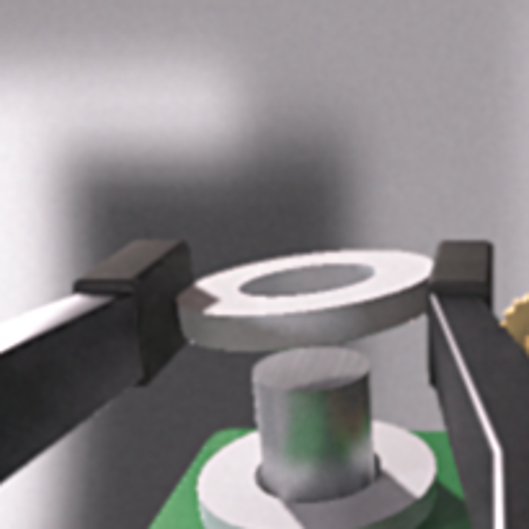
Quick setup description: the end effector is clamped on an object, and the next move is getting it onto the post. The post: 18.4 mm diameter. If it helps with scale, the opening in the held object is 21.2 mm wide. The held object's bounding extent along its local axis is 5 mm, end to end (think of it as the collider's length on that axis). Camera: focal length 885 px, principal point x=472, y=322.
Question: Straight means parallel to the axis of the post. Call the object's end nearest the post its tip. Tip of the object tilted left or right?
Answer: Right
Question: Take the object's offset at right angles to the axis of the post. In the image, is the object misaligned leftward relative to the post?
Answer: No
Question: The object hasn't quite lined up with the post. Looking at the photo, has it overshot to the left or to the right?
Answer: It has overshot to the right.
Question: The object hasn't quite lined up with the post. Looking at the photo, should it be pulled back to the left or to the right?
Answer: It should be pulled back to the left.
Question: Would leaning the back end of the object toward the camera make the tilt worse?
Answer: No
